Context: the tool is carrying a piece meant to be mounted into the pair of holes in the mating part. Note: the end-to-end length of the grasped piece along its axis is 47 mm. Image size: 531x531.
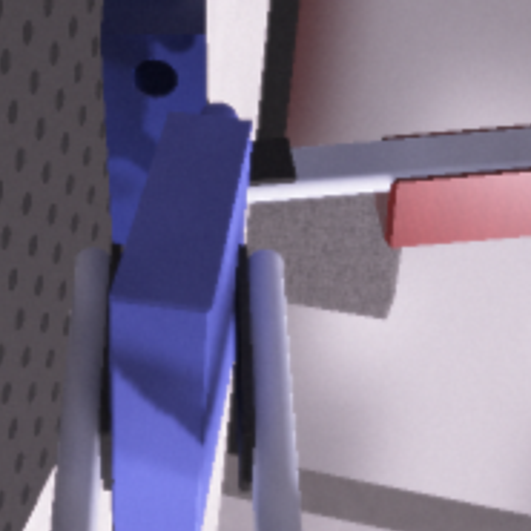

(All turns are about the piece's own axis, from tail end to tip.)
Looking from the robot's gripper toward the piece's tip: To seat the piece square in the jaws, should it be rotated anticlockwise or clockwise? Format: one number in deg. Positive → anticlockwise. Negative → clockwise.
1

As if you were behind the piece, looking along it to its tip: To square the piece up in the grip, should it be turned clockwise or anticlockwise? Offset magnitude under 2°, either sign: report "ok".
ok
